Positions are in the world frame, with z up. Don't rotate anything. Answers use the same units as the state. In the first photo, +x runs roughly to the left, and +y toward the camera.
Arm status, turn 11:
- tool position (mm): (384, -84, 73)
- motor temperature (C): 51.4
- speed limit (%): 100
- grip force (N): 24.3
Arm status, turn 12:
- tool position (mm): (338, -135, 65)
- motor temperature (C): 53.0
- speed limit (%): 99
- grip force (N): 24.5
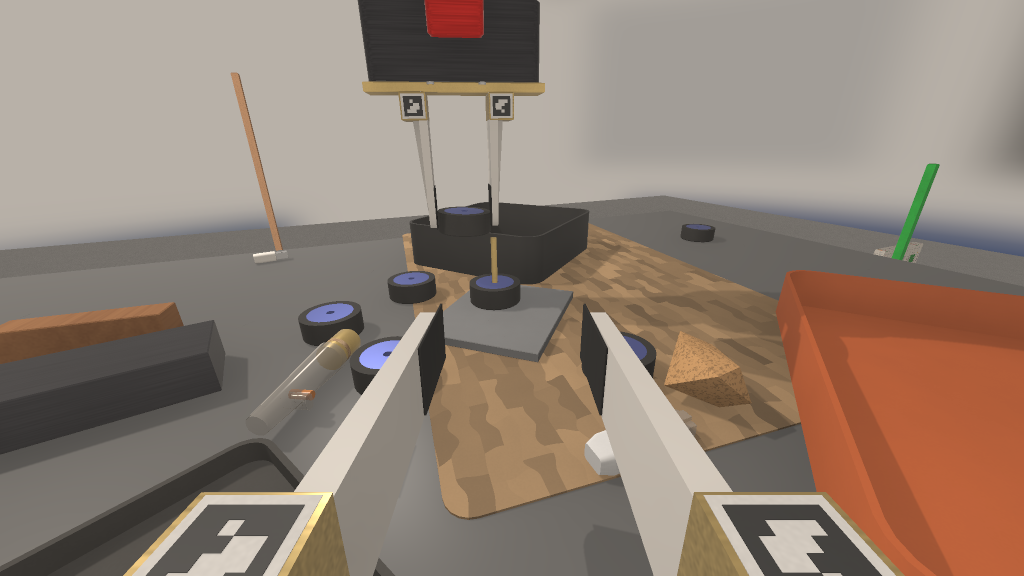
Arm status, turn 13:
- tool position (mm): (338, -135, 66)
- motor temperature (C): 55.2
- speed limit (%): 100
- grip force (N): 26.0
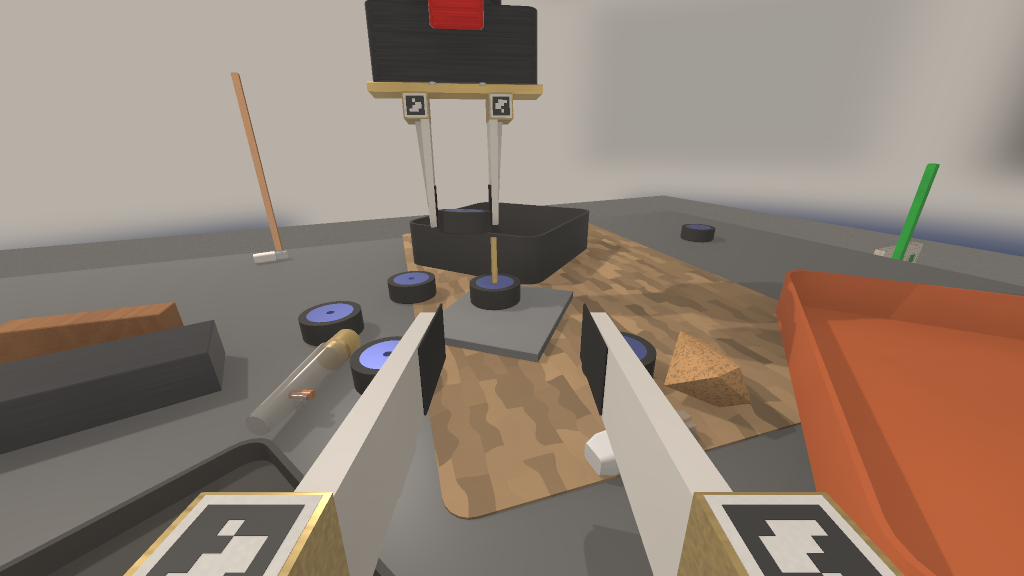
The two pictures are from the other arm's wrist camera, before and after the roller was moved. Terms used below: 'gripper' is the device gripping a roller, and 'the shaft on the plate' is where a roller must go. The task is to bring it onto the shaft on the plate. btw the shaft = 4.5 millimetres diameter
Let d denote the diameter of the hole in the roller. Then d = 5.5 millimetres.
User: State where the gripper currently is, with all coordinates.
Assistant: (338, -135, 66)
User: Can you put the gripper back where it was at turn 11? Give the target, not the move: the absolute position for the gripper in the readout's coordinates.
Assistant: (384, -84, 73)
